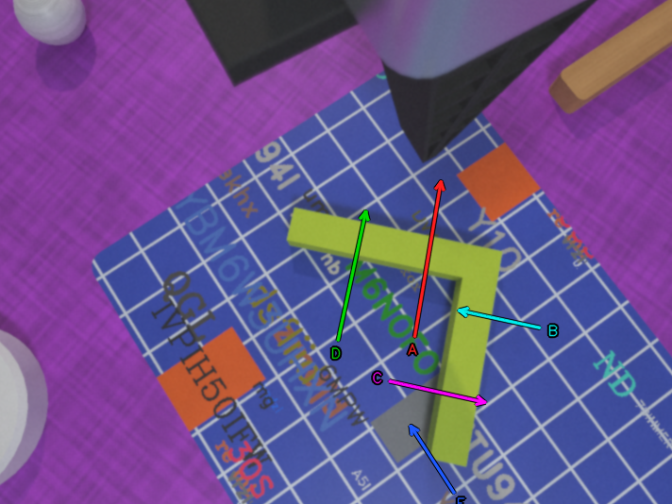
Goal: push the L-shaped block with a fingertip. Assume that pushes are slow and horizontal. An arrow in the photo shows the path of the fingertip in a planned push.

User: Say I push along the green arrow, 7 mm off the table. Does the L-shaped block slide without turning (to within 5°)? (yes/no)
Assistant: no
